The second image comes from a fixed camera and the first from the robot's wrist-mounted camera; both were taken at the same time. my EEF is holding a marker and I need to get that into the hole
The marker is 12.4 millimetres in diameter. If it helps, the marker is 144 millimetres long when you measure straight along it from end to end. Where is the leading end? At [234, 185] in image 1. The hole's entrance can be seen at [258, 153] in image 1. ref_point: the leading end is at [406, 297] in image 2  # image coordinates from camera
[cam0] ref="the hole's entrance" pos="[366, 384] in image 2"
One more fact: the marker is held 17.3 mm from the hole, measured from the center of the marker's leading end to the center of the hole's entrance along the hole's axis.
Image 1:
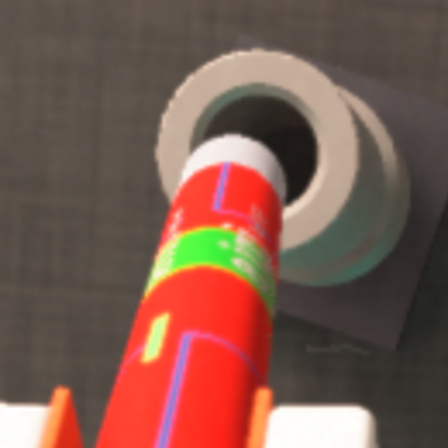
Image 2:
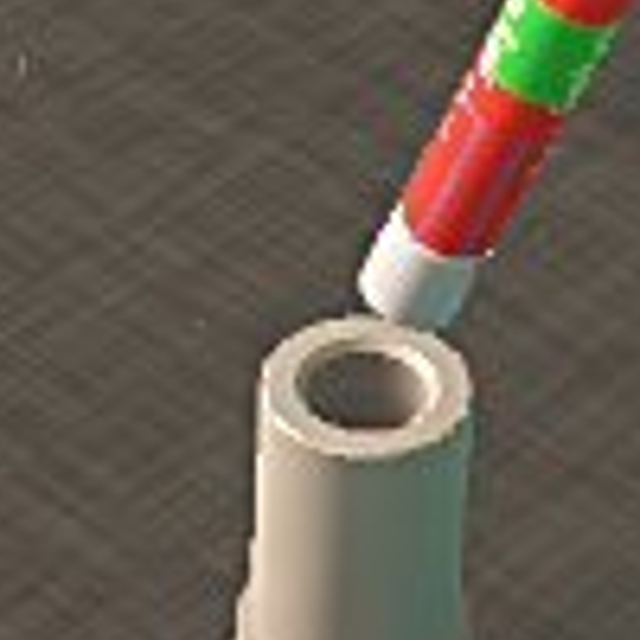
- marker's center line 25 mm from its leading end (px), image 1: [223, 240]
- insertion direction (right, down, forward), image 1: [0.00, -0.08, 1.00]
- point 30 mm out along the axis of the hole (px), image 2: [376, 196]
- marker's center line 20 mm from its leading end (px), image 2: [465, 190]
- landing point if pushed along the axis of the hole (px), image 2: [399, 405]
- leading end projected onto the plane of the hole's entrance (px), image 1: [255, 196]

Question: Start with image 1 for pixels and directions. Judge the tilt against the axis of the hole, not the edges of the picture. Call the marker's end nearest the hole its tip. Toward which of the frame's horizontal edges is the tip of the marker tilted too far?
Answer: Toward the top edge

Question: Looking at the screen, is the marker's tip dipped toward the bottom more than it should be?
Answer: No

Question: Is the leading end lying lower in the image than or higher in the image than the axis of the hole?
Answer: lower

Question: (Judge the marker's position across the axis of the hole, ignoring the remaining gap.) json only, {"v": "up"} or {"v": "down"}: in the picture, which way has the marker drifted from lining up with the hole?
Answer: {"v": "down"}

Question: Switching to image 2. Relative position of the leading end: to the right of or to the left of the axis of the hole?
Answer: right

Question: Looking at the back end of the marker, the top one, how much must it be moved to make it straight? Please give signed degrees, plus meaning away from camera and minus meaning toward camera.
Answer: +6°

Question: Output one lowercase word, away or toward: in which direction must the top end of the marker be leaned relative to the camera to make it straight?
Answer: away
